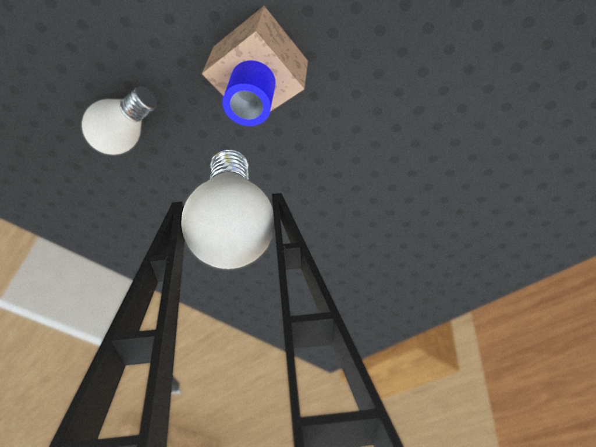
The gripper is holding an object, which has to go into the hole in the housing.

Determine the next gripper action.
Tilt the object's tail end 9 degrees left and 5 degrees farther from the camera, pivoting on its leading end. Move the object 0.8 mm farther from the camera. Then push it straight in.
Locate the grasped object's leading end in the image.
[229, 163]
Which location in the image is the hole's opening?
[246, 105]
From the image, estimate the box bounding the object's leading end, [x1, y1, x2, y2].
[211, 148, 247, 177]
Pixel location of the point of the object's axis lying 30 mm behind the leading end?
[228, 229]
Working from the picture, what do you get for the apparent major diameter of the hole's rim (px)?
34 px
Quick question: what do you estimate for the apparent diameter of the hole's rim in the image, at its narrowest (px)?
28 px
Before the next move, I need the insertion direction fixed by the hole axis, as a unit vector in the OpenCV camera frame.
[0.08, -0.73, 0.68]
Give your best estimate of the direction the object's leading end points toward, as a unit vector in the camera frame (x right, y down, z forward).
[-0.10, -0.70, 0.71]
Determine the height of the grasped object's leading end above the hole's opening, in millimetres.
35.4 mm
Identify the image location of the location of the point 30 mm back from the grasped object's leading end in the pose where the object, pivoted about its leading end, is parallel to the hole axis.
[210, 232]
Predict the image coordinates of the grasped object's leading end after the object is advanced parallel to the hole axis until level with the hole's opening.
[246, 103]
